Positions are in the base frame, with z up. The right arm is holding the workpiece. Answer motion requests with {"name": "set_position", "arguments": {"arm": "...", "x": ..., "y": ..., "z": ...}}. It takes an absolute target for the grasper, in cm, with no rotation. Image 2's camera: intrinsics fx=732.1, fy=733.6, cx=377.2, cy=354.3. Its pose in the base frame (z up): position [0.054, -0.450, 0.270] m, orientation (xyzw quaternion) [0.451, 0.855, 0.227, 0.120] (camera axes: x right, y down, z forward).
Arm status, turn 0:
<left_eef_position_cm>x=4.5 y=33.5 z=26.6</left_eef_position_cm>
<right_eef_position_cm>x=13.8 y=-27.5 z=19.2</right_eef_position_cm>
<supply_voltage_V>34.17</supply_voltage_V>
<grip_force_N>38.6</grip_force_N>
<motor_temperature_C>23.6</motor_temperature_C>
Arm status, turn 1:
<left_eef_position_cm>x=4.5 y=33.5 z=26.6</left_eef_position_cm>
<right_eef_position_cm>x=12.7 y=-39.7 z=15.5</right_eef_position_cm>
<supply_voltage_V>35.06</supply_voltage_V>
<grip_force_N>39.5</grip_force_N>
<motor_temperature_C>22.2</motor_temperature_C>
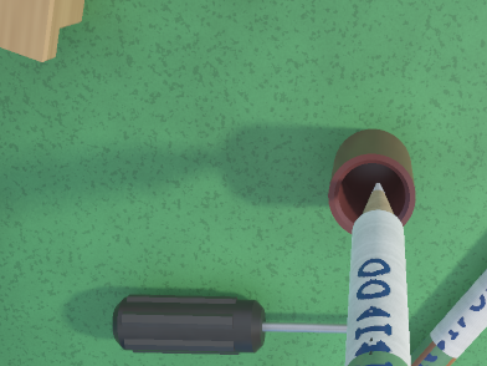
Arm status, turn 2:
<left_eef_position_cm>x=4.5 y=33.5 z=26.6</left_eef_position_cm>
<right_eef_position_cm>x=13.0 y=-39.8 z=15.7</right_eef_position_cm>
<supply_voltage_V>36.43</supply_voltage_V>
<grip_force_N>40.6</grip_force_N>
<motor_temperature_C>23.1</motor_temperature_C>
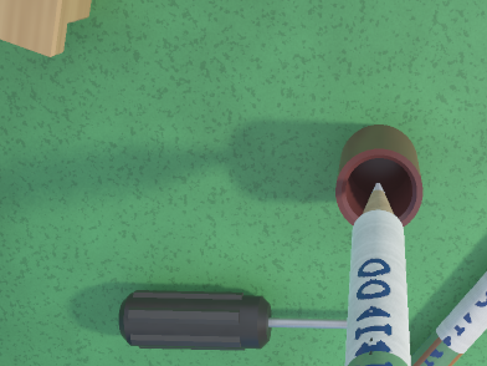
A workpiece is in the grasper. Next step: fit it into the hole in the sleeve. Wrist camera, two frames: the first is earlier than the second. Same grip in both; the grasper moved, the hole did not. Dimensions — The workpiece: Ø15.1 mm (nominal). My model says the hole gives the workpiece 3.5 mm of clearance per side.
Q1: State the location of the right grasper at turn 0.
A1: x=13.8 y=-27.5 z=19.2
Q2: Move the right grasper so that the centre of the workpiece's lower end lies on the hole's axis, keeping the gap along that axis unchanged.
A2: {"name": "set_position", "arguments": {"arm": "right", "x": 13.2, "y": -39.6, "z": 15.7}}
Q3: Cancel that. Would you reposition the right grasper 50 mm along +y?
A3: {"name": "set_position", "arguments": {"arm": "right", "x": 13.0, "y": -34.8, "z": 15.7}}
